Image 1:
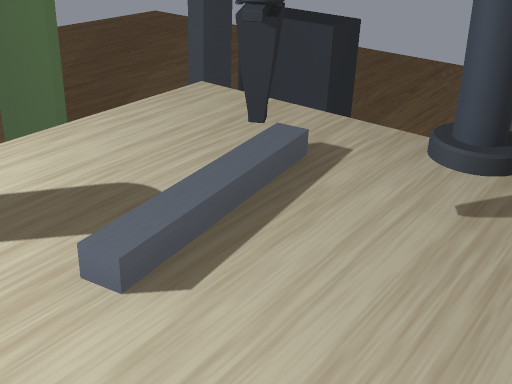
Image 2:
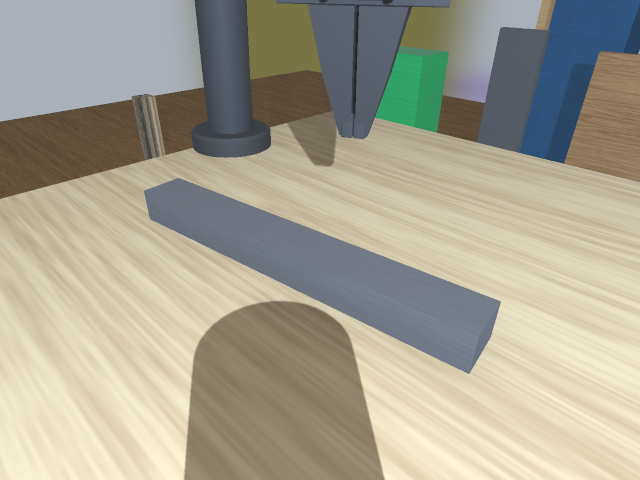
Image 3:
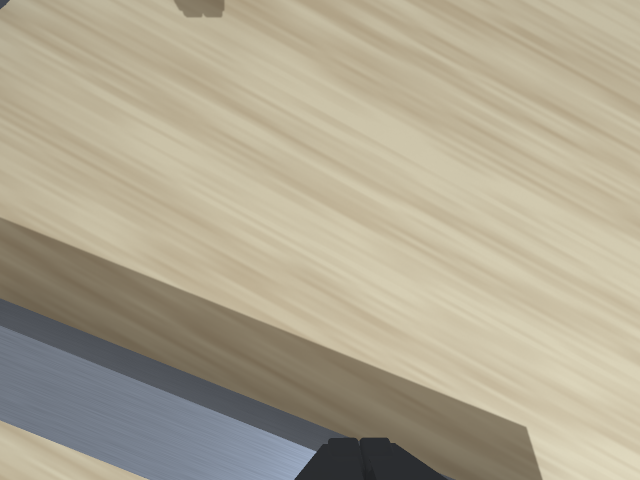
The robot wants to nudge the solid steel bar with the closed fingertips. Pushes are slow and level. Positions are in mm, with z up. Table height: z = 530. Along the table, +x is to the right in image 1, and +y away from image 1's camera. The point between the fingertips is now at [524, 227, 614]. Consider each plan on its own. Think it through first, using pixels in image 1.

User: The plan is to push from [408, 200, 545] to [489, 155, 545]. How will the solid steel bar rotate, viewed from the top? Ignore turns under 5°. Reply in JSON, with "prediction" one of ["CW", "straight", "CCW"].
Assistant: Center of mass: [216, 189]
Path: [81, 223] to [196, 263]
Looking along the push, its line passes 99 mm right of the center of mass.
Pushing on the right turns it counterclockwise.
Answer: {"prediction": "CCW"}

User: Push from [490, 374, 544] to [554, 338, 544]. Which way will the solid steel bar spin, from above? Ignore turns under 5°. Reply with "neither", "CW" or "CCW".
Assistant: Center of mass: [216, 189]
Path: [218, 136] to [289, 153]
Looking along the push, its line passes 92 mm left of the center of mass.
Pushing on the left turns it clockwise.
Answer: CW

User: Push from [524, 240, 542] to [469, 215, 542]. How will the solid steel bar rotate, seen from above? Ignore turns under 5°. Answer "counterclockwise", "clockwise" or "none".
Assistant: Center of mass: [216, 189]
Path: [254, 205] to [175, 219]
Looking along the push, its line passes 35 mm left of the center of mass.
Pushing on the left turns it clockwise.
Answer: clockwise
